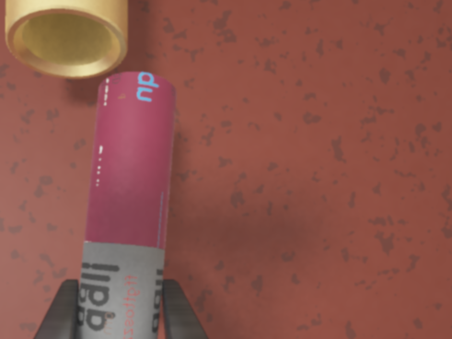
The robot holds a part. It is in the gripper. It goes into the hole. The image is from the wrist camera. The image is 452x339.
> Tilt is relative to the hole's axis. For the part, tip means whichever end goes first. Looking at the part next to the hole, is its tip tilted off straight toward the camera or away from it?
Its tip is tilted off away from the camera.

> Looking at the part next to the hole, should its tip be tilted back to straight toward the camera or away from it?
Its tip should be tilted back toward the camera.

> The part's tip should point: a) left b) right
a

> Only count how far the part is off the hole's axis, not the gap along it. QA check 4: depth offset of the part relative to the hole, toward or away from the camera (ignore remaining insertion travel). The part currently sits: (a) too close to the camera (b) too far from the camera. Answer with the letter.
b

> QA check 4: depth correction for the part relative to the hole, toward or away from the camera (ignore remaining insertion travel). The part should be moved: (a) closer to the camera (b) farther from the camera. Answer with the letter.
a

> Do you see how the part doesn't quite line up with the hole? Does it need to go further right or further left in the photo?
It needs to go further left.
